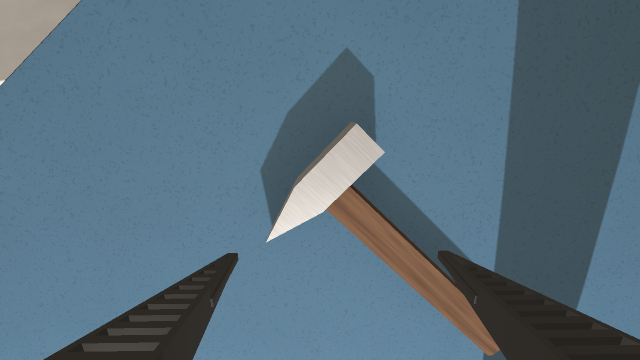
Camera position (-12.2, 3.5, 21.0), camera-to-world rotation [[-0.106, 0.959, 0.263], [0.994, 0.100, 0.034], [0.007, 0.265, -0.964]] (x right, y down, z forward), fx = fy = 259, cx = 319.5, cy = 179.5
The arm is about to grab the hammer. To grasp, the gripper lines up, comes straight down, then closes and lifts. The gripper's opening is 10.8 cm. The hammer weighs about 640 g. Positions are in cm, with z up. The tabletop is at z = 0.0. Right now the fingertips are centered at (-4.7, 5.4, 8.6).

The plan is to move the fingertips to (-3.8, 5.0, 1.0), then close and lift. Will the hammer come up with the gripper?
No

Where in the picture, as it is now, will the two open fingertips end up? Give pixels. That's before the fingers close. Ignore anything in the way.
(260, 215) and (390, 213)

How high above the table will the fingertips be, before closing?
1.0 cm

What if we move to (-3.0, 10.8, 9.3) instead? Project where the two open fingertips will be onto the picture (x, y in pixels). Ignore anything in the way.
(335, 300) and (535, 297)

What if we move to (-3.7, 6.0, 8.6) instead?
(248, 272) and (443, 270)
